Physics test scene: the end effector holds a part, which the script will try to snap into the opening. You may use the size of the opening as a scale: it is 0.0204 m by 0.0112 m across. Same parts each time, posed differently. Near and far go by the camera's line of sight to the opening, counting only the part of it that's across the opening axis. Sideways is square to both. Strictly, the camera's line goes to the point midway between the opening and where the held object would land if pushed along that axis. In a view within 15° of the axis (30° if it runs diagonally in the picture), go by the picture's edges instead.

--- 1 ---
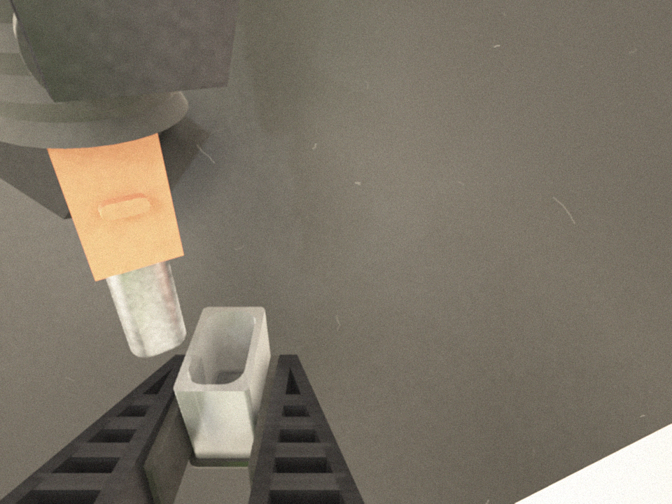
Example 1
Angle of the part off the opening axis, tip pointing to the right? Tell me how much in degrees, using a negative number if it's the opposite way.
-1
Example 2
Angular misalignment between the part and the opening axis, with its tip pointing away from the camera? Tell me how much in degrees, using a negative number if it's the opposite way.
-1
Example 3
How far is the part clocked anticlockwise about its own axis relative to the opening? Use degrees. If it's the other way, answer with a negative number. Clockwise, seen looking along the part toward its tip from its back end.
33
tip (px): [151, 323]
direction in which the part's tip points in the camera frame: [-0.02, 0.84, 0.55]

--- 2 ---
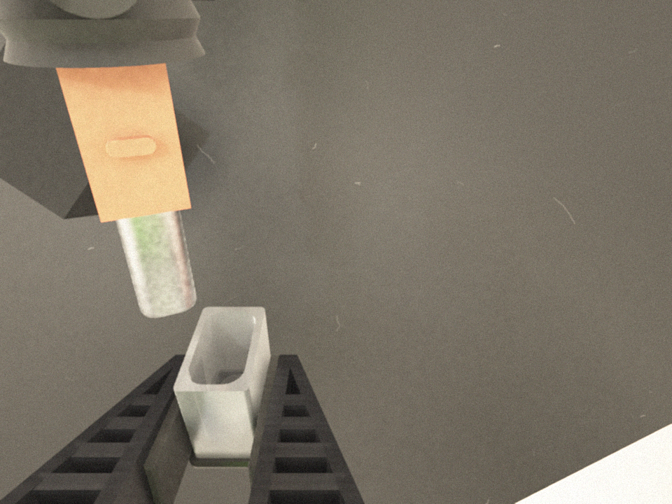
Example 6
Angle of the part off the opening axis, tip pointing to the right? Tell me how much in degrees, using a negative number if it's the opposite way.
-2
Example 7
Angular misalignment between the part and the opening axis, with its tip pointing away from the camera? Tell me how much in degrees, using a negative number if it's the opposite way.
-5
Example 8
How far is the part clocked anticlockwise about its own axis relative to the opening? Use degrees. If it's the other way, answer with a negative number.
24
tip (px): [166, 289]
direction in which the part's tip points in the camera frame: [0.00, 0.87, 0.49]

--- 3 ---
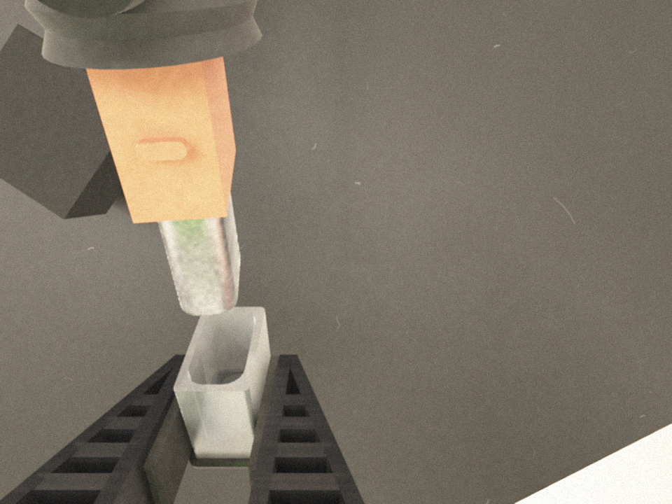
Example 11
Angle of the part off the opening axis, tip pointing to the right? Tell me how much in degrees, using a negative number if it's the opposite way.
0
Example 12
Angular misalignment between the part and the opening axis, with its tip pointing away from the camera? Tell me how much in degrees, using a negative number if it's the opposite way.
0
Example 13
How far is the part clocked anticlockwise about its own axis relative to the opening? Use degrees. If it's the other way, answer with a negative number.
8
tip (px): [213, 282]
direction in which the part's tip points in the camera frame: [0.00, 0.83, 0.56]
